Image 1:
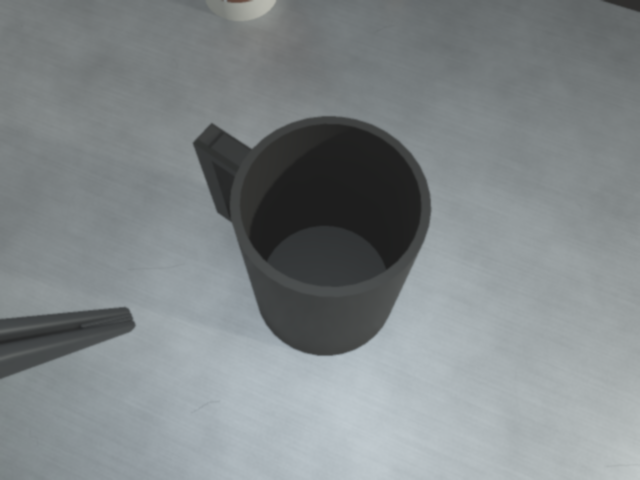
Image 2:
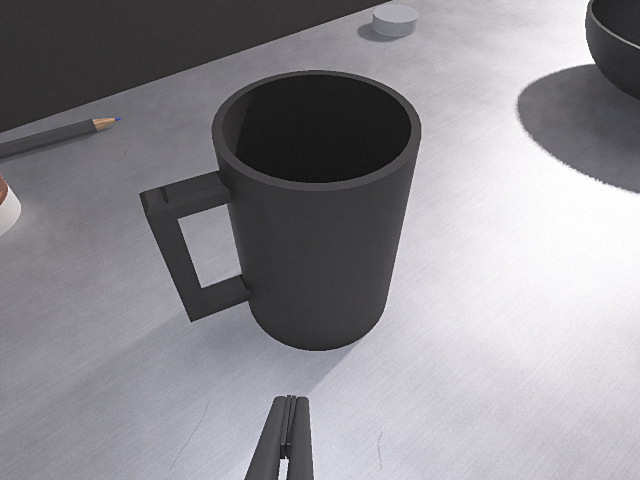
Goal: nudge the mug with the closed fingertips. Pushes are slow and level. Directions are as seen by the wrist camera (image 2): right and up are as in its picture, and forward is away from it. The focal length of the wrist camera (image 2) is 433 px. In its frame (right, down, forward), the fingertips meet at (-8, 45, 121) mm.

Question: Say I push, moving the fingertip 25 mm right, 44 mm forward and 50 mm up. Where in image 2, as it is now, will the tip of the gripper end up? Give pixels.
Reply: (364, 228)

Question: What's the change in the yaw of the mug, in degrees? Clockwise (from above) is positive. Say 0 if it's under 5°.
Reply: -19

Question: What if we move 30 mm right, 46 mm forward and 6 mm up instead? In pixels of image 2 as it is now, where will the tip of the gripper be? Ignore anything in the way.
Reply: (377, 340)

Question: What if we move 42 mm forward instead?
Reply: (299, 360)
